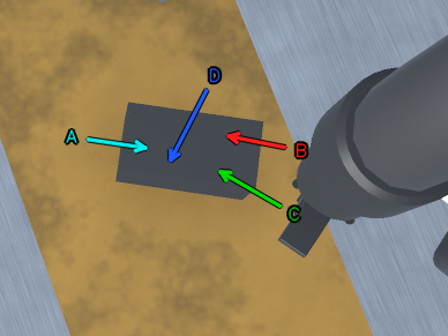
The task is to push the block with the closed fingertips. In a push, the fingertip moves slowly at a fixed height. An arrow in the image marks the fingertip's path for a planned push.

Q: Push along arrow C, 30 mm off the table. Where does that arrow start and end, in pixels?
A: From (280, 206) to (220, 171)

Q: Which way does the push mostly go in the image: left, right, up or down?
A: left

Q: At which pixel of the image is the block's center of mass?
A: (186, 152)

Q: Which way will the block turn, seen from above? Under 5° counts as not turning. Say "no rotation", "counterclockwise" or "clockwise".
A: no rotation
